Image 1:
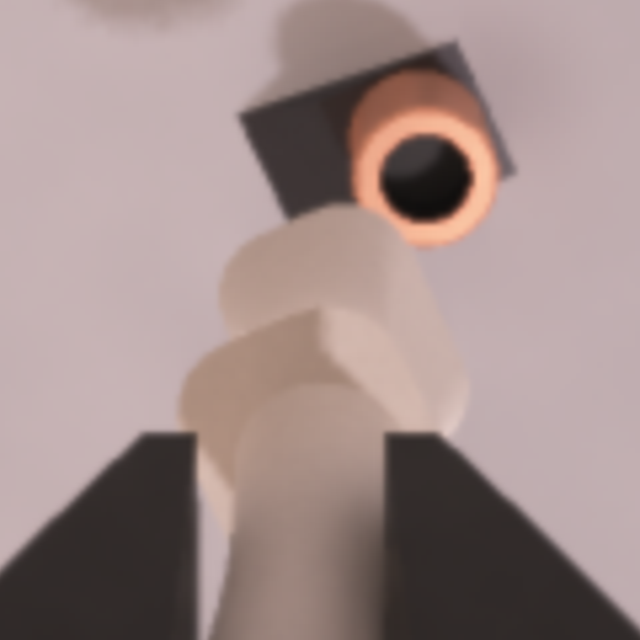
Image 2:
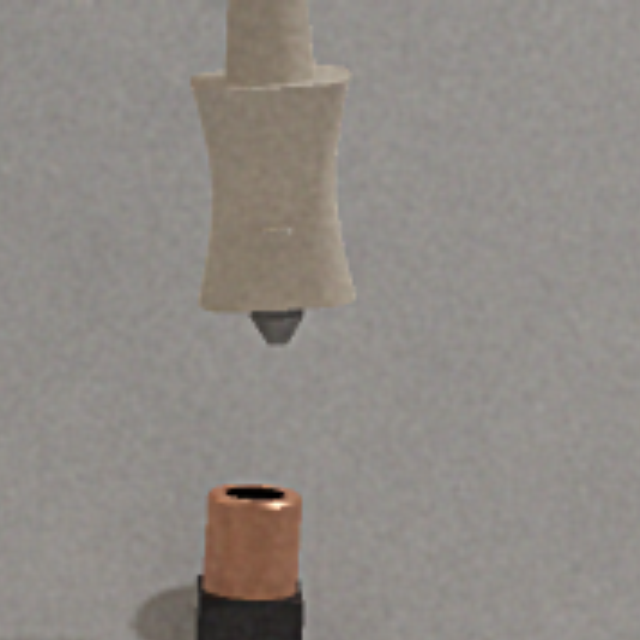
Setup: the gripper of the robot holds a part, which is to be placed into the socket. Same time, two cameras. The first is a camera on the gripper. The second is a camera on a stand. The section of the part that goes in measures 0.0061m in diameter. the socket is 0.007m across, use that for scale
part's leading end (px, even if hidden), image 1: (346, 320)
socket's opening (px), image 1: (426, 179)
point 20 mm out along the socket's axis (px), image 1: (442, 265)
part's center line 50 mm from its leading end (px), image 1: (301, 611)
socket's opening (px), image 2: (255, 493)
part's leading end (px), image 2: (278, 343)
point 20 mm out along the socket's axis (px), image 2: (265, 322)
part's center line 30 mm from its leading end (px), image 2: (269, 77)
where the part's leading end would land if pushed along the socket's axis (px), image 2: (267, 508)
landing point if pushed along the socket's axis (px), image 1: (341, 232)

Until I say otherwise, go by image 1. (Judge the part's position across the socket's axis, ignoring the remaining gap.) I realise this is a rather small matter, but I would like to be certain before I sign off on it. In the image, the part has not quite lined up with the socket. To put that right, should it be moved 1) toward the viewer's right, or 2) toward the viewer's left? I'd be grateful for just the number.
1

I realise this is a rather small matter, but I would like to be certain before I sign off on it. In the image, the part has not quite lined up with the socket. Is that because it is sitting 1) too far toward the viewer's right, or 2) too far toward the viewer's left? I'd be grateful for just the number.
2

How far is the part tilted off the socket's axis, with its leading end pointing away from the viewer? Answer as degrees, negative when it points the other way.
5

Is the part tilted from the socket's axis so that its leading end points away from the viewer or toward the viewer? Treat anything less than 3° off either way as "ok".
away

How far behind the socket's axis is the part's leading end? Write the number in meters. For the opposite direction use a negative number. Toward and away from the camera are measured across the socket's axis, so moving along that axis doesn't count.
0.003

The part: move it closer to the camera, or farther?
Closer

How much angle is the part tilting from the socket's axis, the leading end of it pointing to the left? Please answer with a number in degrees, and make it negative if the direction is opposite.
-3

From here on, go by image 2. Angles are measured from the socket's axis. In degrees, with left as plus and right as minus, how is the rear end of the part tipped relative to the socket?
+5°

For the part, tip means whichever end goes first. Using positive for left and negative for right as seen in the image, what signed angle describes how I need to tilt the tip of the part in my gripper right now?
5°
